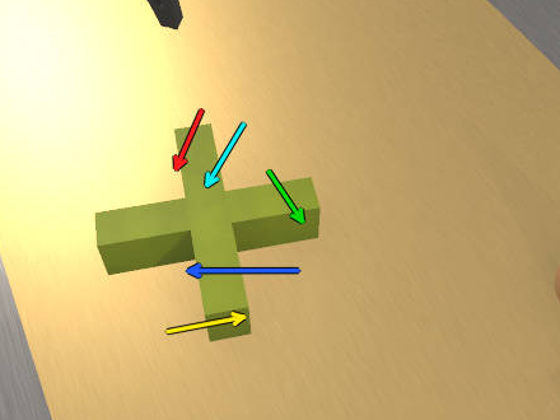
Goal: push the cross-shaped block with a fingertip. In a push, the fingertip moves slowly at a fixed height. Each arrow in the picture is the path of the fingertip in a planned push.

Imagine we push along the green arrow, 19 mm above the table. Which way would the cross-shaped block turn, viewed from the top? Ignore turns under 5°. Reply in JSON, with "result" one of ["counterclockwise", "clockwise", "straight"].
{"result": "clockwise"}
